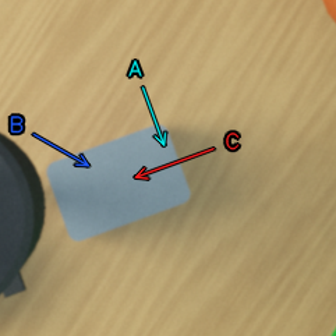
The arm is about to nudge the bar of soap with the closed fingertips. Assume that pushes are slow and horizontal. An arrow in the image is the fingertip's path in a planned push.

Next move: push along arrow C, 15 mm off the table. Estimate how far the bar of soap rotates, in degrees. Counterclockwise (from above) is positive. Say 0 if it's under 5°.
0

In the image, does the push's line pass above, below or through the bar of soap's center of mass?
Through it

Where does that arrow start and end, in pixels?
From [213, 148] to [135, 177]
